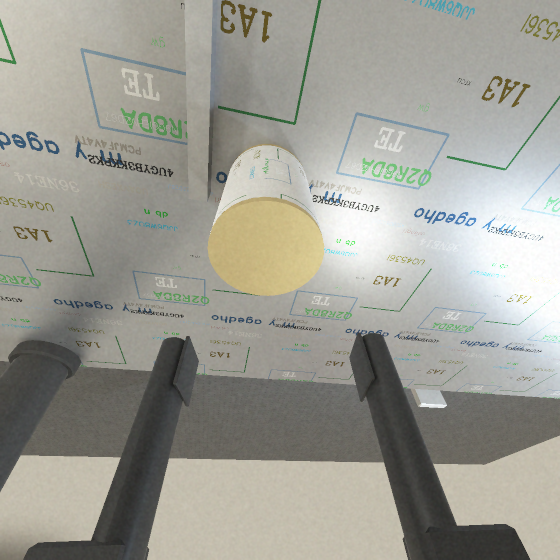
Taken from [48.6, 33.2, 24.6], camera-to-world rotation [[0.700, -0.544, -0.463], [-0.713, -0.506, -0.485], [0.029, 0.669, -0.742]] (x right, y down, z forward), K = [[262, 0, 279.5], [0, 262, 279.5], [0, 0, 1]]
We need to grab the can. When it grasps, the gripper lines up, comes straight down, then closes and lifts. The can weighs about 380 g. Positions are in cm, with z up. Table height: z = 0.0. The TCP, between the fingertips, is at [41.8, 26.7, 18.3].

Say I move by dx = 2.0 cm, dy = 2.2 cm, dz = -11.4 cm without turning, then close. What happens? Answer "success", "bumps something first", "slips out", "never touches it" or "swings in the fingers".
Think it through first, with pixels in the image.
Open fingertips: [218, 174] and [318, 174]
Their height above the table: 6.9 cm
Way in: clear.
The fingers overlap it by 4.1 cm from their tips.
They meet a corner or a slope.
That's too steep for friction to hold.
Answer: slips out
